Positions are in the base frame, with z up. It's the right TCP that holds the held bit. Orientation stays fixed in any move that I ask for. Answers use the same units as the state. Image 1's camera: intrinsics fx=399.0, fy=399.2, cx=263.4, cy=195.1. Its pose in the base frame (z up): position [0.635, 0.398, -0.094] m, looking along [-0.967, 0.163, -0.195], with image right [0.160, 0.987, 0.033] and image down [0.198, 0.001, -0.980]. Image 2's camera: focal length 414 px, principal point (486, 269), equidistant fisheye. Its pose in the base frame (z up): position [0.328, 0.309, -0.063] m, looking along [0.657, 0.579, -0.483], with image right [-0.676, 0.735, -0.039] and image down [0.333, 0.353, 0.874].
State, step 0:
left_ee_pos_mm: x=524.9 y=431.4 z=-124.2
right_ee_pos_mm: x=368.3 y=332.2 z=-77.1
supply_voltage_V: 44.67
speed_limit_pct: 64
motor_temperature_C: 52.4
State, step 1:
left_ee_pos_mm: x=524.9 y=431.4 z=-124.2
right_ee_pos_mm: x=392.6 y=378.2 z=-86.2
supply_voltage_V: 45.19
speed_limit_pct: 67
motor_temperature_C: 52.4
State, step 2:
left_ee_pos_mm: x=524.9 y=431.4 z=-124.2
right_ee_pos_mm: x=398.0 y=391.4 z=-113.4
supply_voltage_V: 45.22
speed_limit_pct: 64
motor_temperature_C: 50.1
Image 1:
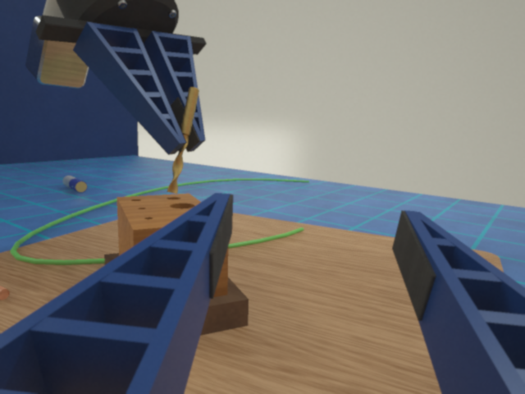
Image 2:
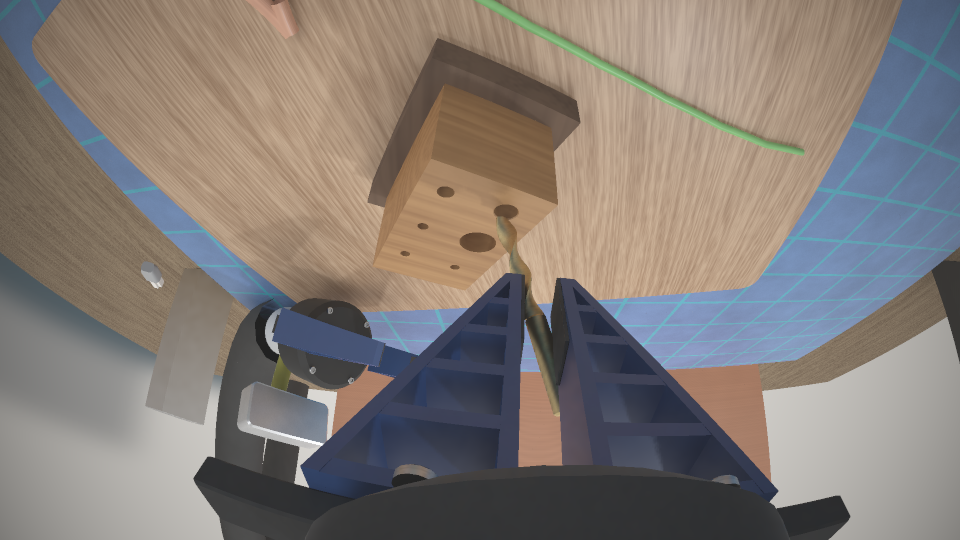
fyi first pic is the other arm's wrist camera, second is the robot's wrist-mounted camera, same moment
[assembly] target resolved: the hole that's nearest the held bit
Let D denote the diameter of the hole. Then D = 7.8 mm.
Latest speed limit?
64%

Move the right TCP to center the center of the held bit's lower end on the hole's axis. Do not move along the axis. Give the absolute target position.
x=397.5 y=392.2 z=-113.4

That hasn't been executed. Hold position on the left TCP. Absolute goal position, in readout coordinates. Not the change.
x=524.9 y=431.4 z=-124.2
